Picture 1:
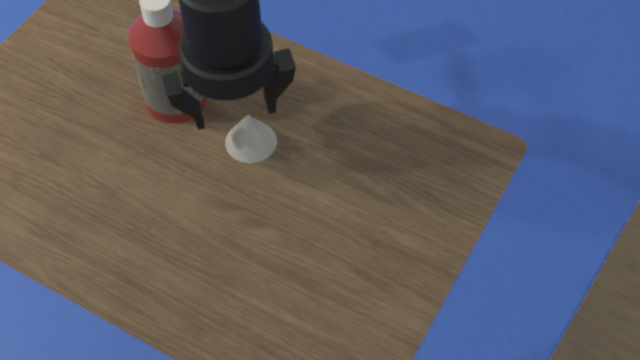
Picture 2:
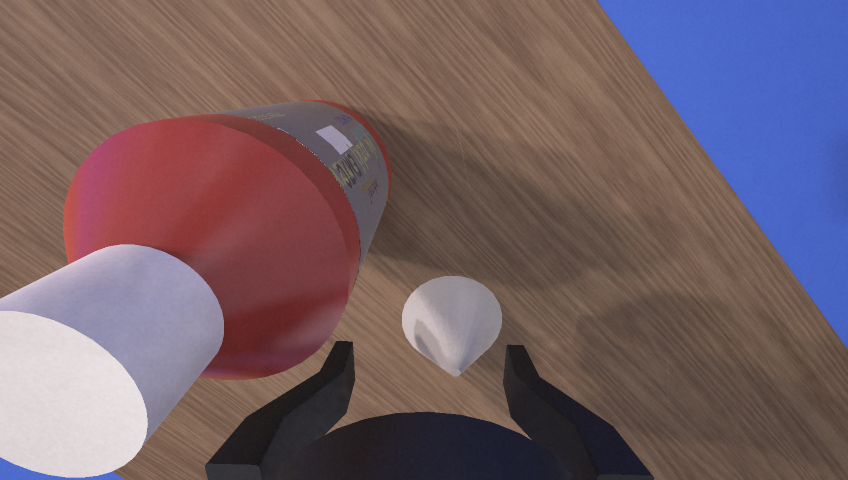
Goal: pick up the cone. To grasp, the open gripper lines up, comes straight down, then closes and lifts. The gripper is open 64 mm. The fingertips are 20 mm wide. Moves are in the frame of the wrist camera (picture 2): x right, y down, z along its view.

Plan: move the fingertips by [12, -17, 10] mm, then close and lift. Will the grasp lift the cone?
No.

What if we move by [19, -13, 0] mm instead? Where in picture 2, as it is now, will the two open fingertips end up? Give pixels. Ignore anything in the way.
[398, 330] and [549, 333]

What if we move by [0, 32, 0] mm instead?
[353, 436] and [503, 440]
